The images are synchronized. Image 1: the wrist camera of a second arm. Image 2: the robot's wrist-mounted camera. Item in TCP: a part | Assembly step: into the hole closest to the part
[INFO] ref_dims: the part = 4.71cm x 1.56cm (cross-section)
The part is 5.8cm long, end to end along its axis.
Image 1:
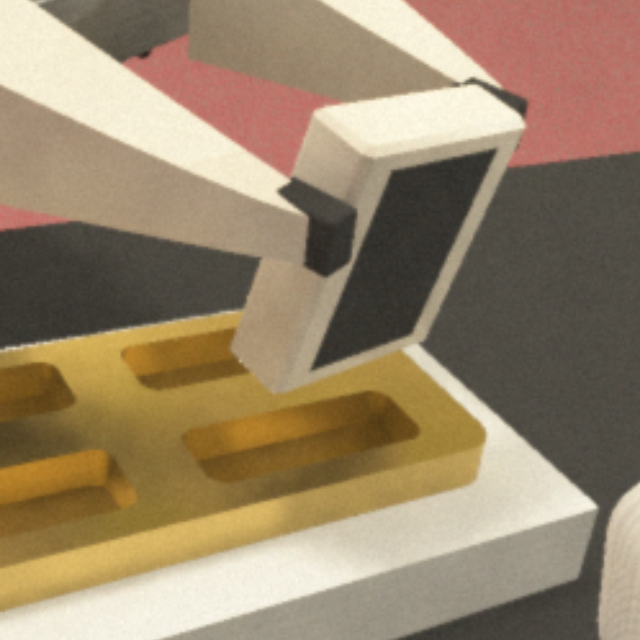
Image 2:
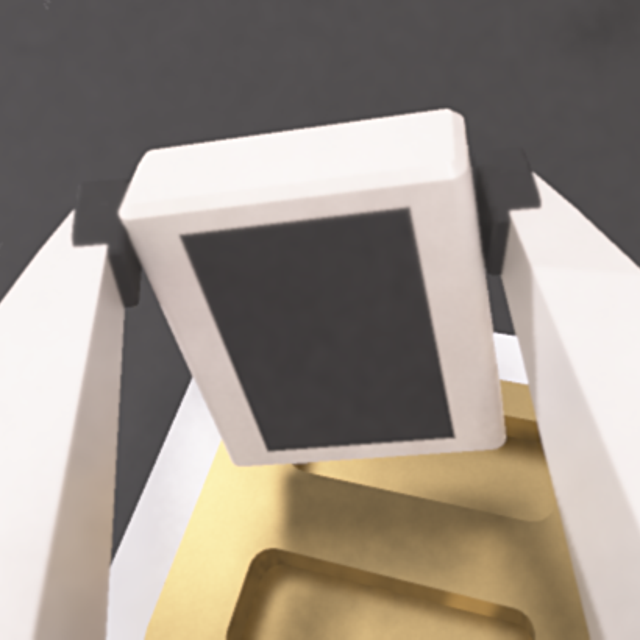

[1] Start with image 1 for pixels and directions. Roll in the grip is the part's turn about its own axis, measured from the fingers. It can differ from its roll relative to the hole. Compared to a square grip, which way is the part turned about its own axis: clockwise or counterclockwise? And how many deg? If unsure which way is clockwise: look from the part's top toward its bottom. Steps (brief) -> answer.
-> Across its bottom, its midline runs from (310, 329) to (350, 366)
Square in the fingers, that would run from (307, 330) to (353, 364)
So it's rolled about 9° clockwise
So: Clockwise, 9°
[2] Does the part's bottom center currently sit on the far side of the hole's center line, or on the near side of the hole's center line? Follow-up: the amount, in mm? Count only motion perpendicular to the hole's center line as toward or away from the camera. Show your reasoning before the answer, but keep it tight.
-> Image 1: bottom at (330, 347), hole at (303, 433)
Image 2: bottom at (367, 426), hole at (423, 446)
Let g be the gap along the axis, d the offset away from image 1's camera, and s the offset to the right in image 1
s ≈ 2.9 mm
In image 1 it looks 18.6 mm out along the axis: 0.82 g + 0.57 d = 18.6
In image 2 it looks -8.8 mm across the axis (right is positive): -0.84 d - 0.54 s = -8.8
Solving: g = 16.7 mm, d = 8.6 mm
So: Far side, 8.6 mm
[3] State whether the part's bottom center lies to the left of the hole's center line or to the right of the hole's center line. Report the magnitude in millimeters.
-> Right, 2.9 mm
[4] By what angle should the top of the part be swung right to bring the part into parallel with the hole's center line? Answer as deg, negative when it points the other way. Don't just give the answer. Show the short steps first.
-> Bottom at (330, 347)
50 mm back along its center line: (413, 147)
If it were straight, that would be at (363, 124)
The difference has a component of 52.4 px right
At about 5.29 px/mm, that's 52.4 / 5.29 = 9.9 mm
Its top leans asin(9.9 / 50) = 11° that way, so its bottom points left
So: -11
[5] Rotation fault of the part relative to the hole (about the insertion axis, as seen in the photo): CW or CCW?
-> CCW
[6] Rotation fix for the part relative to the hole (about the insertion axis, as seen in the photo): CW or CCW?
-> CW
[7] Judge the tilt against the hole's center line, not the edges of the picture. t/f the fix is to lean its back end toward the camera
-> false
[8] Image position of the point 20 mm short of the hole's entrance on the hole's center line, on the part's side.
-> (315, 353)
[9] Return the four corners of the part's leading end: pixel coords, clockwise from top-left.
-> (233, 354), (379, 306), (418, 341), (273, 394)
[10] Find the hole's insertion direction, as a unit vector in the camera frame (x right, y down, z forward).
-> [-0.11, 0.88, 0.47]
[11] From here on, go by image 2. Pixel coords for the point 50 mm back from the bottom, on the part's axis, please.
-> (301, 200)
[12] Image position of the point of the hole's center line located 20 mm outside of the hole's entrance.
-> (413, 396)
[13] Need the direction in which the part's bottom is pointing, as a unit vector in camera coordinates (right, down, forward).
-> [0.20, 0.77, 0.60]
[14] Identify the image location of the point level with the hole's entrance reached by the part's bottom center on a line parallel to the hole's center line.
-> (379, 466)
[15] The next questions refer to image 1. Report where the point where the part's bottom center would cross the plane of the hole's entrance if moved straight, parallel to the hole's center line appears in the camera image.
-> (320, 412)
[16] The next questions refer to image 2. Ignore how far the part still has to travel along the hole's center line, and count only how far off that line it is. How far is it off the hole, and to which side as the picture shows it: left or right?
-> 8.9 mm to the left
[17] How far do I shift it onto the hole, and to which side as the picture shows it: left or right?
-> 8.9 mm to the right
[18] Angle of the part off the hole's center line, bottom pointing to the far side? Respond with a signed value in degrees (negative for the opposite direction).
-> -13
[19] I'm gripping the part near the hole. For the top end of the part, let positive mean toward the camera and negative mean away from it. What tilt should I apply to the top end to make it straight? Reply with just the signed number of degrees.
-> 13
